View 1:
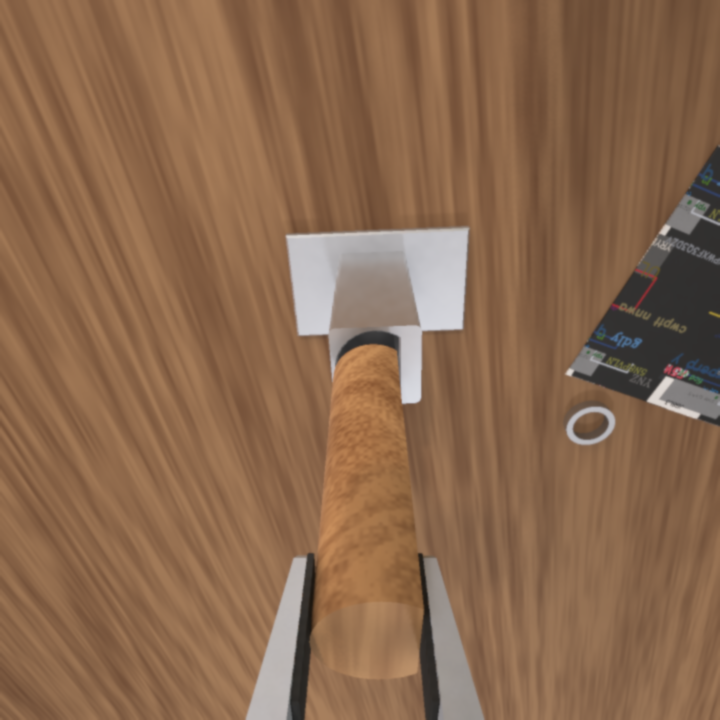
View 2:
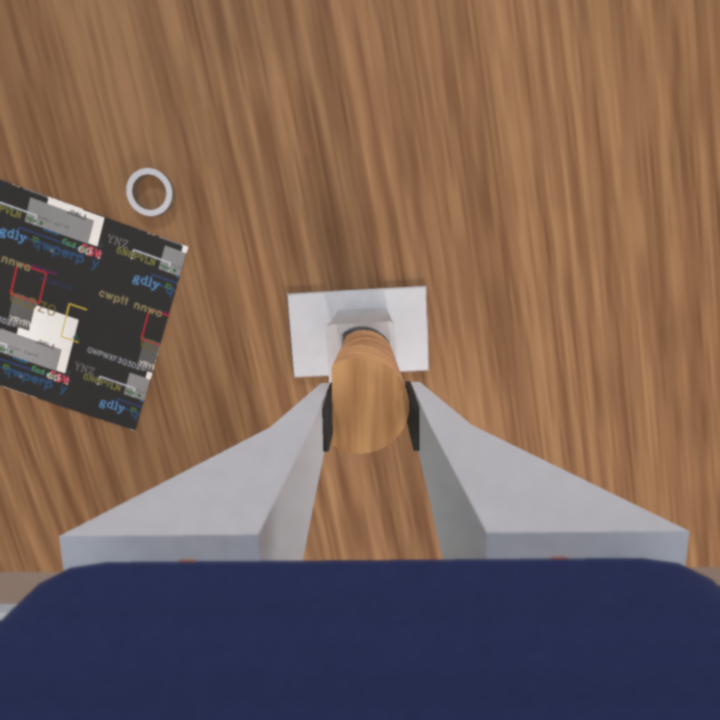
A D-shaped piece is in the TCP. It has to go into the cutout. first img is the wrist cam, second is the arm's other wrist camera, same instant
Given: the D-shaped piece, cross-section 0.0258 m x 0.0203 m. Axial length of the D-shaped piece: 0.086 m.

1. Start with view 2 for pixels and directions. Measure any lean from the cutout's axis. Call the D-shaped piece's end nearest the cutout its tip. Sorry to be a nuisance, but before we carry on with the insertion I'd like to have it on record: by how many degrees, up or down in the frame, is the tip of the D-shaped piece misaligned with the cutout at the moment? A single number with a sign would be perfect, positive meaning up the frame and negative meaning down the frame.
-2°
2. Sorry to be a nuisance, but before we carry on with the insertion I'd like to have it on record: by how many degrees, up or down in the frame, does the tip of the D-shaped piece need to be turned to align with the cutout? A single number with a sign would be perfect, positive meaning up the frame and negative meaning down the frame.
+2°
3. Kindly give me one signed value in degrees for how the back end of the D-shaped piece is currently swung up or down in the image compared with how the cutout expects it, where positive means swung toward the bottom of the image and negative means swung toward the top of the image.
-2°
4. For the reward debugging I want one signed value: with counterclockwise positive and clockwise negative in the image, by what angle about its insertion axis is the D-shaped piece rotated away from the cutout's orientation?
-2°
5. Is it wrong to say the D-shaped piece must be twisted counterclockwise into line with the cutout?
No
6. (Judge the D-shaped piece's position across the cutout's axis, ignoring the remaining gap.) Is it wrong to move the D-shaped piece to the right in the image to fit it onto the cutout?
Yes
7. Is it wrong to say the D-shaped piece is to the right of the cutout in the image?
No
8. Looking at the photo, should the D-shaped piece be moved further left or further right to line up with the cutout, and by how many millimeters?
Further left, 1.2 mm
